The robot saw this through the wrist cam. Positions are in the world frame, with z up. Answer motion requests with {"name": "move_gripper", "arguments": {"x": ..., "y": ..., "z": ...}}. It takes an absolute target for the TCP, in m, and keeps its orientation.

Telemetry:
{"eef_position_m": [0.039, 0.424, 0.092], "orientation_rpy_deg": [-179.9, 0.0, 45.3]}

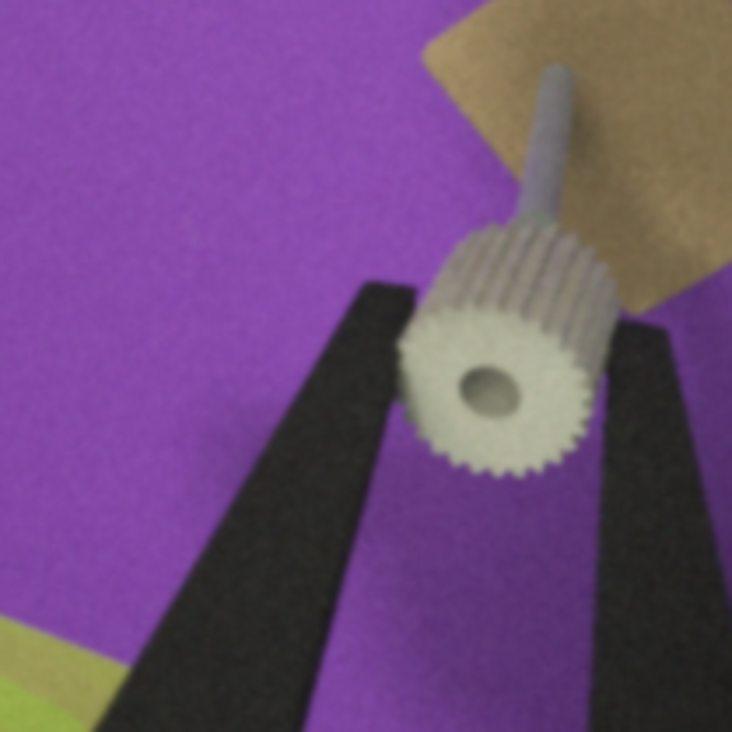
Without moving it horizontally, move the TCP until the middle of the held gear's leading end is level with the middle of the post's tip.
{"name": "move_gripper", "arguments": {"x": 0.039, "y": 0.424, "z": 0.075}}
